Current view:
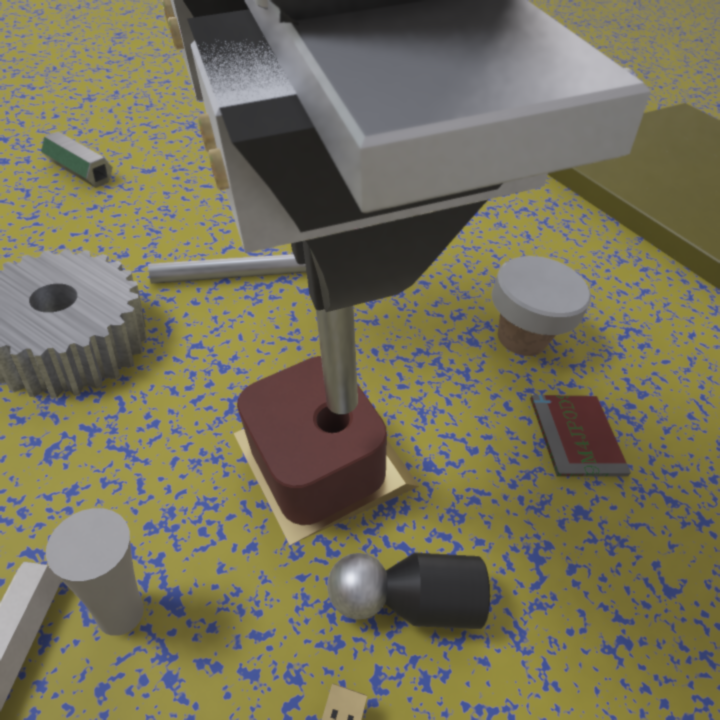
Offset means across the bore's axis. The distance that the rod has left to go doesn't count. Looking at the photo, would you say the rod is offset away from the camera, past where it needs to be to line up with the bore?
No
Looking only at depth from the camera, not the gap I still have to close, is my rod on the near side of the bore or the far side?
It's on the near side.
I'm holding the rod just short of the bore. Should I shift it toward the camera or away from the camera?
I should shift it away from the camera.
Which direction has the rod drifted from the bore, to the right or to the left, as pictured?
It has drifted to the right.
